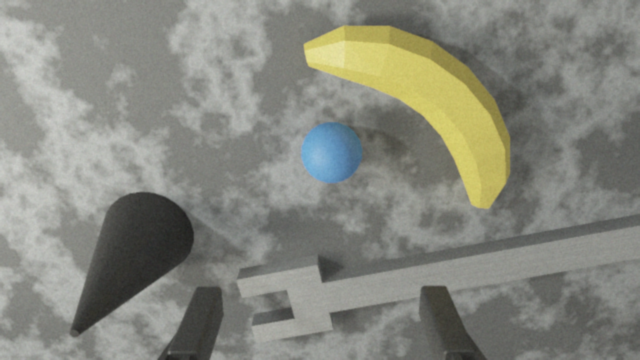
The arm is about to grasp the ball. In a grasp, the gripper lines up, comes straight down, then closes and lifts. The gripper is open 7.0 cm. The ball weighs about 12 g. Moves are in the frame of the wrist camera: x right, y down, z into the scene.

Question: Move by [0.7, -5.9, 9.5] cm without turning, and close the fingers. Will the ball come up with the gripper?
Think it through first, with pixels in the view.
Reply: Open fingertips: [271, 151] and [396, 151]
Their height above the table: 1.1 cm
Way in: clear.
The fingers overlap it by 2.2 cm from their tips.
Width at the pads: 3.2 cm
Once gripped, the pads press on it head-on.
Weight: about 12 g
Center of mass: [331, 152], 0.1 cm horizontally from the middle of where it's gripped
The pads can hold that.
Answer: Yes.

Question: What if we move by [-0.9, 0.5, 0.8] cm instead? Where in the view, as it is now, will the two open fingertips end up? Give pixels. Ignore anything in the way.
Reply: [203, 308] and [390, 307]

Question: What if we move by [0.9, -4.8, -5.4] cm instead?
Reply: [212, 158] and [503, 157]

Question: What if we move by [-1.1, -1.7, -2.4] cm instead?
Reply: [171, 267] and [400, 266]

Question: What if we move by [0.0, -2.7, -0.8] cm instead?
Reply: [218, 227] and [424, 226]

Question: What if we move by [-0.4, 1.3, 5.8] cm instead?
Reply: [238, 296] and [384, 296]
